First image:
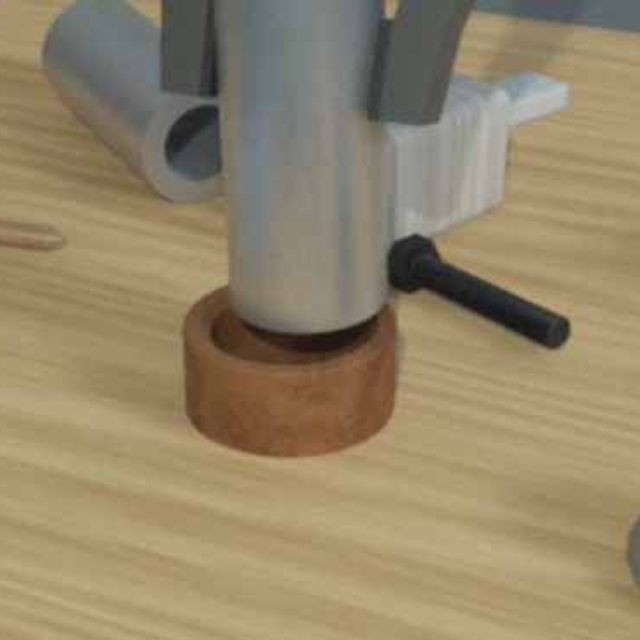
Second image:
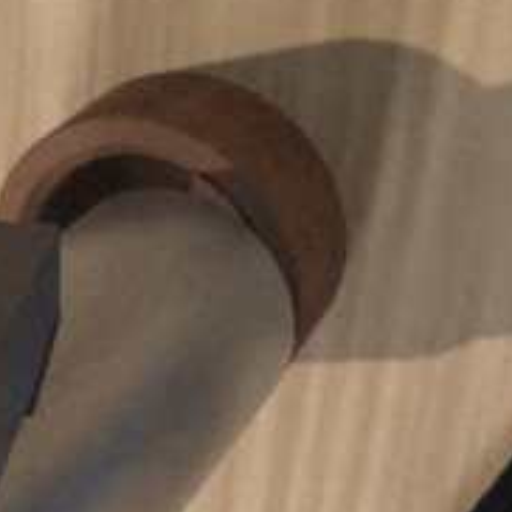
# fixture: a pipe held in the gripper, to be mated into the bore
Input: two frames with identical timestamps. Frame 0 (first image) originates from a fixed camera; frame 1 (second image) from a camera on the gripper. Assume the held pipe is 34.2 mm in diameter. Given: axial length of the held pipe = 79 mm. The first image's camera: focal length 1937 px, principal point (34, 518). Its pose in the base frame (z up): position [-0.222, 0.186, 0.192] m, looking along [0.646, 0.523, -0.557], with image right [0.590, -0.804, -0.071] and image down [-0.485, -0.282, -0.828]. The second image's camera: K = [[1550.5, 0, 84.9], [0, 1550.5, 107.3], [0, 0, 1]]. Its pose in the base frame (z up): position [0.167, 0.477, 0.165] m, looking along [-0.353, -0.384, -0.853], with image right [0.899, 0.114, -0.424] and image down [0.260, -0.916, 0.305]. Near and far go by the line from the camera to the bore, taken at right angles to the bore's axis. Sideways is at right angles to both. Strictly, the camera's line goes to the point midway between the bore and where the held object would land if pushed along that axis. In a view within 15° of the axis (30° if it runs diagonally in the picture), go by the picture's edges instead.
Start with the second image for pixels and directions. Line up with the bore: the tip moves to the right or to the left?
left
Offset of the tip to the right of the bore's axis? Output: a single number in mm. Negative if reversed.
6
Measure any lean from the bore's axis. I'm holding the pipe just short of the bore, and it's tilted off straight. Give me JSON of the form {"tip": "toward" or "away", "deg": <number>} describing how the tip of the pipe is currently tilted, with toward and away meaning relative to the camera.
{"tip": "away", "deg": 2}
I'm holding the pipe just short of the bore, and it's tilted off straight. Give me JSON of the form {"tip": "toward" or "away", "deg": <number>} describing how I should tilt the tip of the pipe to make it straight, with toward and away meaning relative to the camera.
{"tip": "toward", "deg": 2}
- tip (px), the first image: (307, 296)
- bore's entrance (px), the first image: (289, 321)
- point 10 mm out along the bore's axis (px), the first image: (289, 280)
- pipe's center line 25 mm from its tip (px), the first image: (304, 190)
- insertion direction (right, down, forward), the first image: [0.07, 0.83, 0.56]
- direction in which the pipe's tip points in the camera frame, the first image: [0.10, 0.83, 0.54]
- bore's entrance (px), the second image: (139, 278)
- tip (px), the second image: (171, 309)
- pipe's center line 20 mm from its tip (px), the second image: (109, 372)
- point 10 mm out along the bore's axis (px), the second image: (108, 308)
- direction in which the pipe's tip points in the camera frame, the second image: [0.42, -0.27, 0.86]
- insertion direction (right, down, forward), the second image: [0.42, -0.31, 0.85]
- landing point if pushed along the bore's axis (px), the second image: (181, 298)
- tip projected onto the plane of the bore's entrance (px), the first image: (307, 310)
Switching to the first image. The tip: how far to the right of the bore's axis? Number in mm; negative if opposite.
4
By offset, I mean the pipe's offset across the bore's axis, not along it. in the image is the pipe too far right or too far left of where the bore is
too far right
